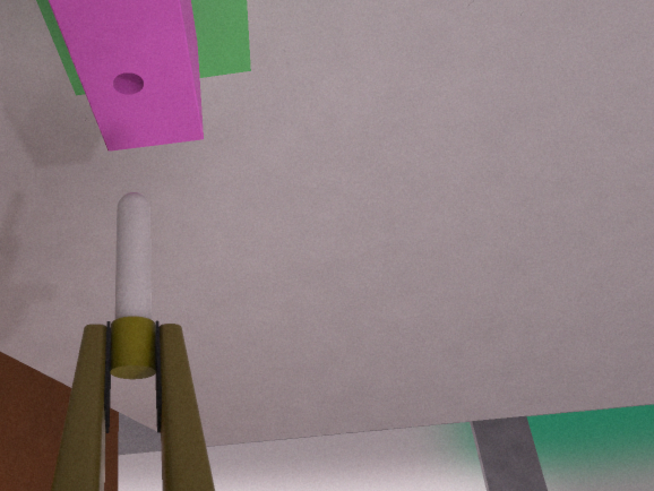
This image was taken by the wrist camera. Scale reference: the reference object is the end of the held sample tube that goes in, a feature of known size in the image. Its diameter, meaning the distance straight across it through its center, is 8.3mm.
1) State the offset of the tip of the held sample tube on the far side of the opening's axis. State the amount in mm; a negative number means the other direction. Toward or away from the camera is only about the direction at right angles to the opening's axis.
-7.0

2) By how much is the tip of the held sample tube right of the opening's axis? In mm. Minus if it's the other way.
1.4
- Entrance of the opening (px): [128, 83]
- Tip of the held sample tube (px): [133, 195]
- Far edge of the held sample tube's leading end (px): [133, 199]
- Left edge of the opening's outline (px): [112, 83]
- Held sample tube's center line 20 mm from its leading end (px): [133, 266]
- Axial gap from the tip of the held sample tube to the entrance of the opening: 43.1 mm
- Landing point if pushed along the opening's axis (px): [133, 66]
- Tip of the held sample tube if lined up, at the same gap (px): [128, 209]
